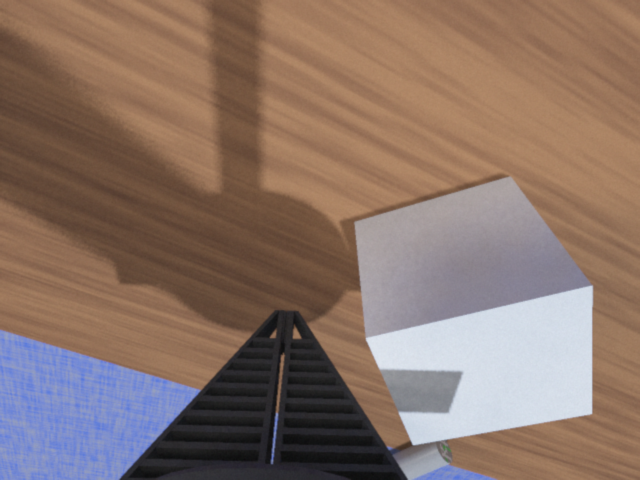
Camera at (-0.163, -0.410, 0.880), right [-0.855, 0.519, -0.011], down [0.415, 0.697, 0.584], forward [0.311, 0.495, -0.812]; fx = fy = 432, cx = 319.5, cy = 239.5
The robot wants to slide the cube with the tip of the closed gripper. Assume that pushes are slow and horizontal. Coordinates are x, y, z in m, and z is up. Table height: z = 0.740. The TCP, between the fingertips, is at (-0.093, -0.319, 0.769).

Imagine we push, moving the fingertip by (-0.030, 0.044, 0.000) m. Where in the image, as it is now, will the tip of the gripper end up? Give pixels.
(412, 357)

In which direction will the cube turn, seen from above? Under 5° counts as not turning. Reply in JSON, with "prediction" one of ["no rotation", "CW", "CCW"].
{"prediction": "CCW"}
